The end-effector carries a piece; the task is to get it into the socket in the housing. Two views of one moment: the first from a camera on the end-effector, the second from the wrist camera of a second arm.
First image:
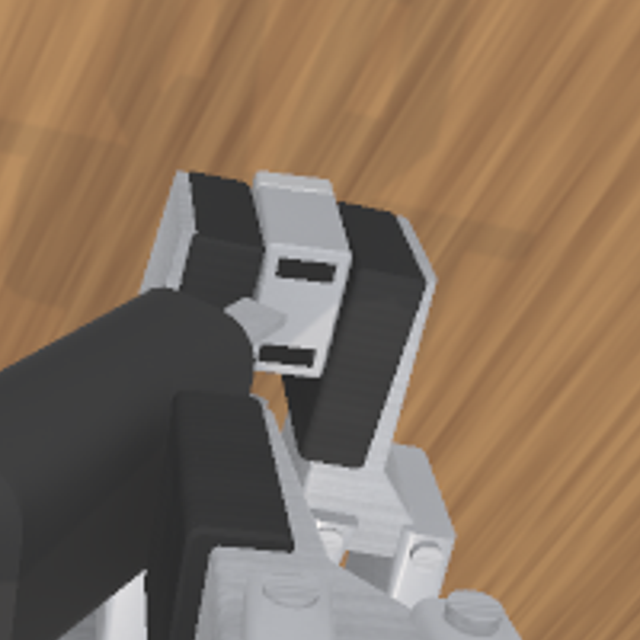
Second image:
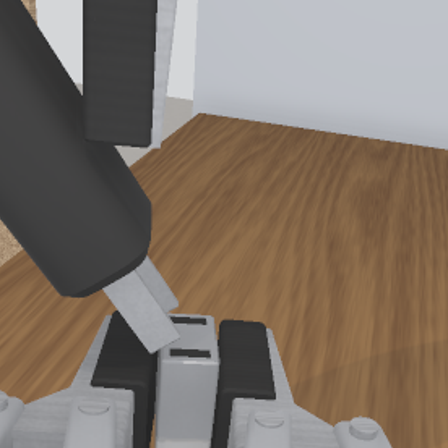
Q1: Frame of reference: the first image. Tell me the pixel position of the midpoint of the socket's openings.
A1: x=296, y=314
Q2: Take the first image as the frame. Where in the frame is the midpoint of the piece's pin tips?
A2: x=257, y=353
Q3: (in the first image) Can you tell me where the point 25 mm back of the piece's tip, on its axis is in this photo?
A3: x=150, y=425
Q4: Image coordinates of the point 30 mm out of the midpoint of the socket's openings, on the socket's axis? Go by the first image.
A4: x=322, y=443
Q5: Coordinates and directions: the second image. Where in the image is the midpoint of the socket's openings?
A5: x=188, y=336
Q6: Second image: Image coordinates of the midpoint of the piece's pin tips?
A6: x=166, y=328
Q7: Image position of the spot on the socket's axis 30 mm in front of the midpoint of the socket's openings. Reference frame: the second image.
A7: x=201, y=184
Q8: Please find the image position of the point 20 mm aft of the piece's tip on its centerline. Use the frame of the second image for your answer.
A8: x=103, y=239
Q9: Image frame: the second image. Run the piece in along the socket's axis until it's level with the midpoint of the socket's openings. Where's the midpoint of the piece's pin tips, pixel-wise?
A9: x=164, y=346
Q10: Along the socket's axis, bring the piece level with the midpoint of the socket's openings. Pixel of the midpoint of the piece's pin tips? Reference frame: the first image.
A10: x=255, y=338
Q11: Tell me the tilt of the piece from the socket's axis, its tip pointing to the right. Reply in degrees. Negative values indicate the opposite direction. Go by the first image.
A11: +32.2
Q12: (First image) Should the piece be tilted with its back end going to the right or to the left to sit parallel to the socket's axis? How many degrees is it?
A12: 32.2° right
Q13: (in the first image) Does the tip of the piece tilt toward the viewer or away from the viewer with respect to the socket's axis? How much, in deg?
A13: 14.5° away
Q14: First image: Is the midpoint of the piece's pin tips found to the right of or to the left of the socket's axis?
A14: Left
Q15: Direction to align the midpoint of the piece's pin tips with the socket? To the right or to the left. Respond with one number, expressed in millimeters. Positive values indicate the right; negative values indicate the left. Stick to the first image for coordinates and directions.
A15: +6
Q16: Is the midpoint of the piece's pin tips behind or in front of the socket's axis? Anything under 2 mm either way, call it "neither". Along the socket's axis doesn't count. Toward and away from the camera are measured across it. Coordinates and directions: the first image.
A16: Behind
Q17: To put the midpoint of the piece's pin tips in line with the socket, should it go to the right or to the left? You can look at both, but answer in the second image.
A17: Right
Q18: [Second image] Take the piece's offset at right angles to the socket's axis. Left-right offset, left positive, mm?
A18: 4 mm
